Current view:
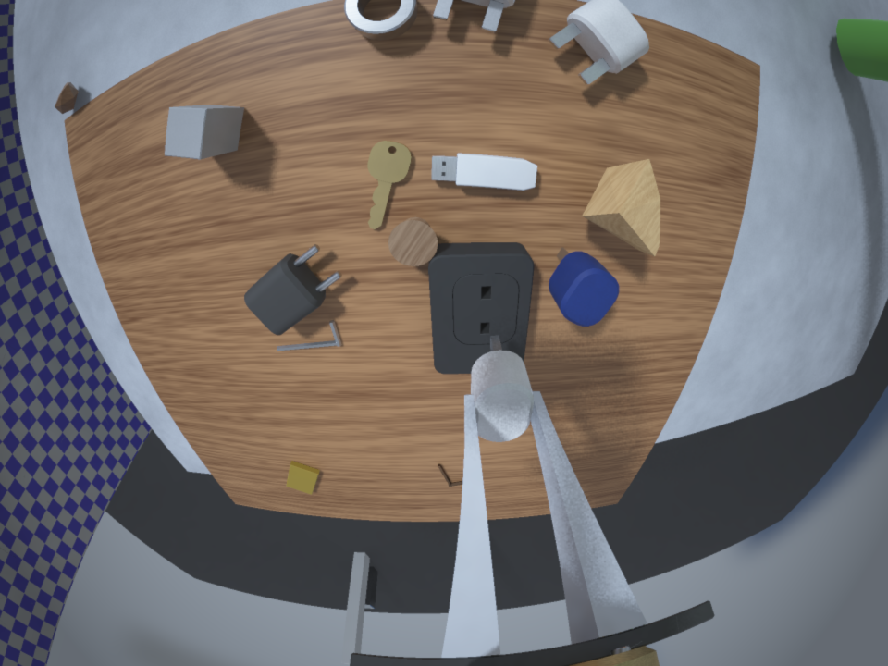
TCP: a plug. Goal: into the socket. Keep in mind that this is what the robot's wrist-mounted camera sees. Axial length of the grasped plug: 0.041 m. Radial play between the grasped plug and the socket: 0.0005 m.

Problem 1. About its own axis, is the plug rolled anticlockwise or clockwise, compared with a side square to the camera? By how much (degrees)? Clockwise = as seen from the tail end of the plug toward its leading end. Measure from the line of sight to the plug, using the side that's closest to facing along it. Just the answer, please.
11.3° clockwise
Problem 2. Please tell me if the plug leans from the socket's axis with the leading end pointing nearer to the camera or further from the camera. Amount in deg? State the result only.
0.2° nearer
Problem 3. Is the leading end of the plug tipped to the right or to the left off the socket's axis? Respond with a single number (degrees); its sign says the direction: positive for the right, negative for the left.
0.4
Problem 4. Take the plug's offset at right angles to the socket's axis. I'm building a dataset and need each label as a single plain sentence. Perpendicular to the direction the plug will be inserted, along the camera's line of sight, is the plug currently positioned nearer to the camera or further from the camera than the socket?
It is positioned further from the camera.
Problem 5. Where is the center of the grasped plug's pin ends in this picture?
[493, 358]
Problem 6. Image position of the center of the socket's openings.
[485, 311]
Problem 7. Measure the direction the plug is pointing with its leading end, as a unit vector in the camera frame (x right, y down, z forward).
[0.00, -0.56, 0.83]
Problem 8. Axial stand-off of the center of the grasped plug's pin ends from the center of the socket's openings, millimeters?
22.5 mm
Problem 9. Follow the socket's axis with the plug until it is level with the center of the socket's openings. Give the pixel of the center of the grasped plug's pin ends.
[488, 333]
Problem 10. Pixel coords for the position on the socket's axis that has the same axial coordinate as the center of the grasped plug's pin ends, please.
[490, 334]
